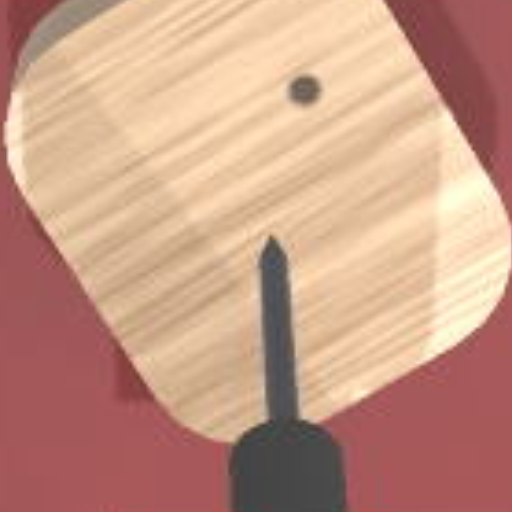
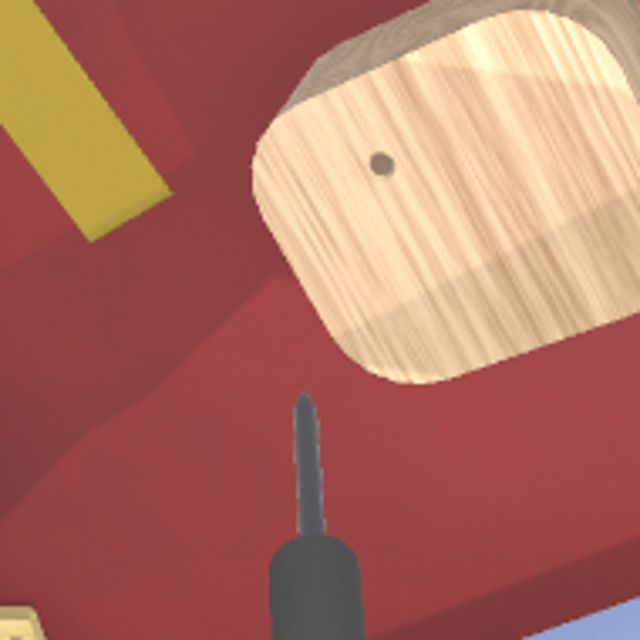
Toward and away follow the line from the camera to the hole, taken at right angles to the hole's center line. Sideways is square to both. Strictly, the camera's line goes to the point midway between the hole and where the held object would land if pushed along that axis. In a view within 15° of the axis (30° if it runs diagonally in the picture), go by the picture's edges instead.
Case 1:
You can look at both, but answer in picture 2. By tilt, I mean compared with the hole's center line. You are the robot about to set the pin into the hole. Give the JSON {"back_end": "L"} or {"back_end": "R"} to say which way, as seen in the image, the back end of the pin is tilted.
{"back_end": "R"}
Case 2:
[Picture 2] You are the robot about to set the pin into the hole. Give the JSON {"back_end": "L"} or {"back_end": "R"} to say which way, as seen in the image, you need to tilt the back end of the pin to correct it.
{"back_end": "L"}
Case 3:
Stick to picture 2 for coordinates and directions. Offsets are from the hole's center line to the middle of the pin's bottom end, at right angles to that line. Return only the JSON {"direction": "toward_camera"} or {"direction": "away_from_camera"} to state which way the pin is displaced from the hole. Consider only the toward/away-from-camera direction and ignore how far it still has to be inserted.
{"direction": "away_from_camera"}
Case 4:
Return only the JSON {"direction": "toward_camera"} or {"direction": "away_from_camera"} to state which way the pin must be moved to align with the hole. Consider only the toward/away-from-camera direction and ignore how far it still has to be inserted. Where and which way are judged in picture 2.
{"direction": "toward_camera"}
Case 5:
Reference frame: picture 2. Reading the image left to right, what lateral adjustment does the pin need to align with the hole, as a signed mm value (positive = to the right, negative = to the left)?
-4.6 mm
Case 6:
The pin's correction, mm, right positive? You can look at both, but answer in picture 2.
-4.6 mm
